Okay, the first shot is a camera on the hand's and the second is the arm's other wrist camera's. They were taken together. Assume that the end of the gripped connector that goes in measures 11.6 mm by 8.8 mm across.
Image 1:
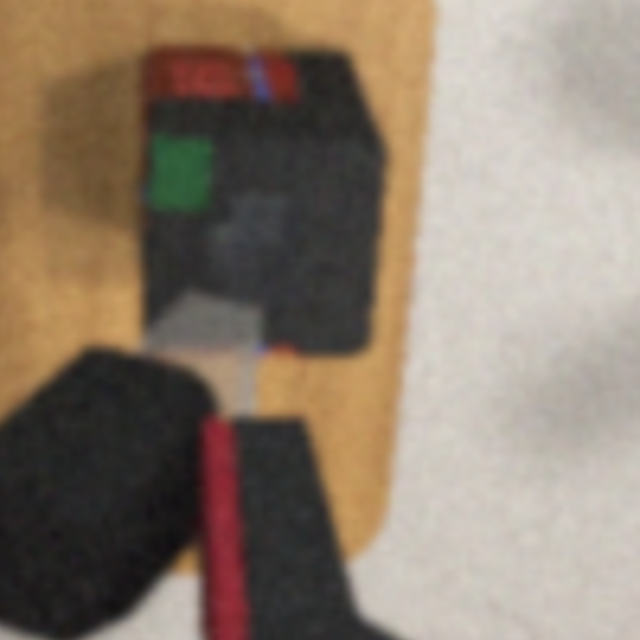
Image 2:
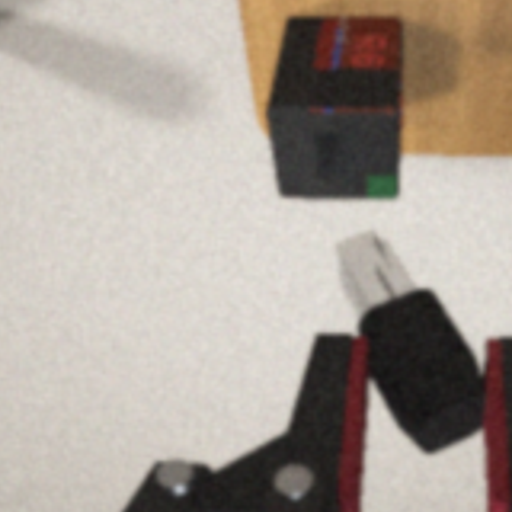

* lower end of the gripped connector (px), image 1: [223, 359]
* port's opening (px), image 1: [264, 251]
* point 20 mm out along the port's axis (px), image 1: [283, 347]
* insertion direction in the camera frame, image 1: [-0.01, -0.36, 0.93]
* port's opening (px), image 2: [334, 157]
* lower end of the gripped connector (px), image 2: [356, 257]
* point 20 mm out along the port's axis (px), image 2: [324, 241]
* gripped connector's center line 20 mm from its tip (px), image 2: [410, 349]
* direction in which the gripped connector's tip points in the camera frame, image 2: [-0.47, -0.65, 0.59]
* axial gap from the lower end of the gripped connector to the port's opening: 23.0 mm
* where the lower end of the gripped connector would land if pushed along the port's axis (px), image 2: [364, 159]
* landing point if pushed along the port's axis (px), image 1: [208, 247]
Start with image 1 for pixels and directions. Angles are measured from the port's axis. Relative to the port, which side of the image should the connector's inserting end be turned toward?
Left
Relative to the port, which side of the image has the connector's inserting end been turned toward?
Right
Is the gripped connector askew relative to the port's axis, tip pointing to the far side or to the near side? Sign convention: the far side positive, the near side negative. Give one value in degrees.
+6
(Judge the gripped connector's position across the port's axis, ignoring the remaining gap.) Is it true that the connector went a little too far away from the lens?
No
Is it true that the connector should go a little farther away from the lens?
Yes
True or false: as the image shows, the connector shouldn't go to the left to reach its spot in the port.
True
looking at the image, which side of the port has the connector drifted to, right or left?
left
